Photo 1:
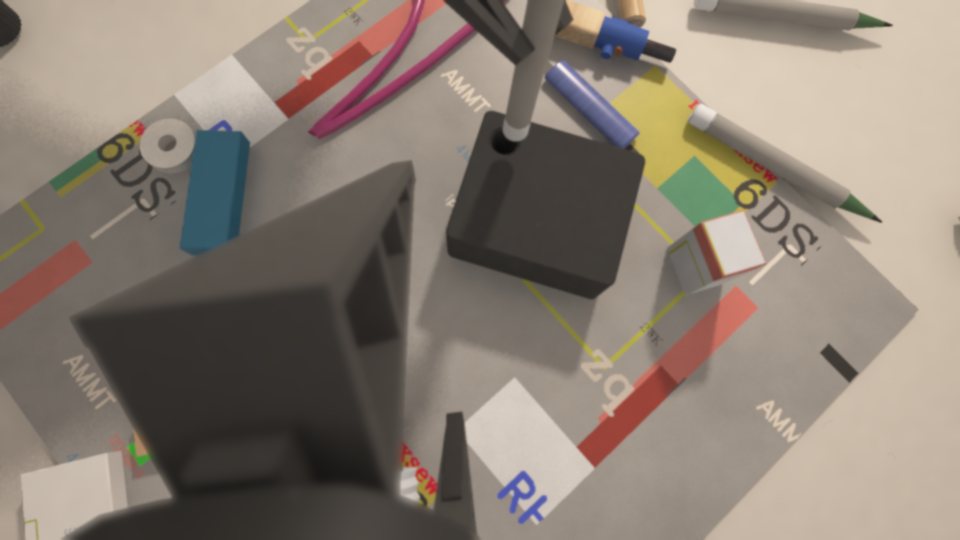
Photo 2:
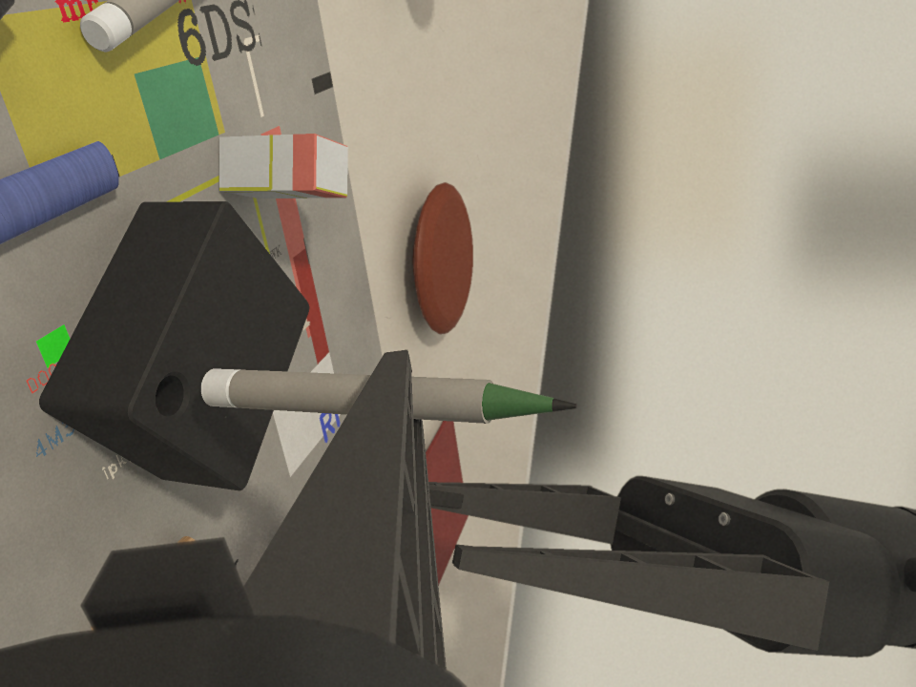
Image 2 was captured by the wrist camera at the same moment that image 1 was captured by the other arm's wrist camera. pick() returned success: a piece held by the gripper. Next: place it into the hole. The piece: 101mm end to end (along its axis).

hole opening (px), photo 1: (504, 141)
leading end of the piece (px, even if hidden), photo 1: (515, 131)
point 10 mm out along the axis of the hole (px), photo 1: (506, 130)
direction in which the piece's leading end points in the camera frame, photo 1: [-0.06, 0.29, 0.96]
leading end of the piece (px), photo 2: (211, 387)
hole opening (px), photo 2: (173, 396)
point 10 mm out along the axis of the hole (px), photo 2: (203, 399)
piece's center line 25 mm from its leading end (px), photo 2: (288, 391)
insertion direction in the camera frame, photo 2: [-0.95, -0.06, 0.32]
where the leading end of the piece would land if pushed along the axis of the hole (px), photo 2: (177, 384)
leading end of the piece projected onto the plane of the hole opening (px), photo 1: (512, 143)

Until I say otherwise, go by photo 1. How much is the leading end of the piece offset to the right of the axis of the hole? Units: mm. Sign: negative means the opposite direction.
3.6

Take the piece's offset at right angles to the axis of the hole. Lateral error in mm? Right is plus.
3.6 mm

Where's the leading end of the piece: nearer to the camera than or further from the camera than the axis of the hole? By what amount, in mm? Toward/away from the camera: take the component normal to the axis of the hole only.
0.2 mm nearer

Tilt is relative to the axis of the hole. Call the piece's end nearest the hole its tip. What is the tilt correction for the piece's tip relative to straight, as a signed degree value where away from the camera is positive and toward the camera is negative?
+3.6°

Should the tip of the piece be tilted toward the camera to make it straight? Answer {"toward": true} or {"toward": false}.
{"toward": false}

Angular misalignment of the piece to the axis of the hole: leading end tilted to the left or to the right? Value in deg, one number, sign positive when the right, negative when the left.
-0.9

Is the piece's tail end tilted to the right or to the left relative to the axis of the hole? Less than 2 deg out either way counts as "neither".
neither

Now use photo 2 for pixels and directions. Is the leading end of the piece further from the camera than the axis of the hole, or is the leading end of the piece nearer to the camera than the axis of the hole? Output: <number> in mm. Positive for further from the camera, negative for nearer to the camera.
1.2

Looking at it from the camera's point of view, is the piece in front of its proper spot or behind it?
behind
